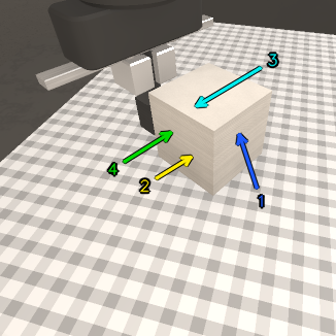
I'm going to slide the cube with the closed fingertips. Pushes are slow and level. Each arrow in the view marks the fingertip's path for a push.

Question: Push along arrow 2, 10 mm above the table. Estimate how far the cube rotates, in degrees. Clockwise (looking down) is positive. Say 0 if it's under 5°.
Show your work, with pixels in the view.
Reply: The push goes from (156, 178) to (190, 157).
In the view, it goes mostly right.
The center of mass is at (210, 126). Projected to the push's height, it's at (210, 145).
The push's line passes through the center of mass.
Pushing right, through the center of mass, slides it with almost no turn.
Answer: 0
